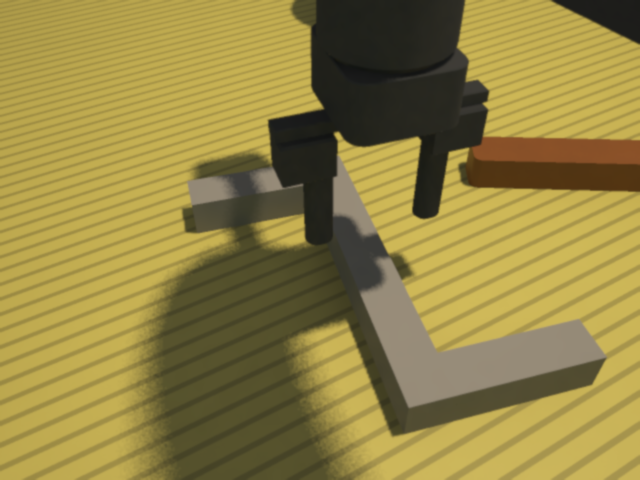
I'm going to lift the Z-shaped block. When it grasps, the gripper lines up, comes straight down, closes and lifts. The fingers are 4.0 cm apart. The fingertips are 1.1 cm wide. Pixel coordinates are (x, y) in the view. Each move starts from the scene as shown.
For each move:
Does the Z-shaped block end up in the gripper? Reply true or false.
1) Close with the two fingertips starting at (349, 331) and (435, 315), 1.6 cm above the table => true
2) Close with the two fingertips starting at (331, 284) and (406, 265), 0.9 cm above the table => true
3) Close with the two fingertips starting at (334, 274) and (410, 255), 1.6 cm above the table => true
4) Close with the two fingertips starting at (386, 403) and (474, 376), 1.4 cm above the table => false
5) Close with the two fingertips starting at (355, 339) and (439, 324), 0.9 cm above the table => true
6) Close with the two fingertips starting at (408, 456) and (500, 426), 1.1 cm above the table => false
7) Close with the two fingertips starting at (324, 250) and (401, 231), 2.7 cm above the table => false
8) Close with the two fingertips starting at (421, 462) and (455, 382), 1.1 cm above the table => false
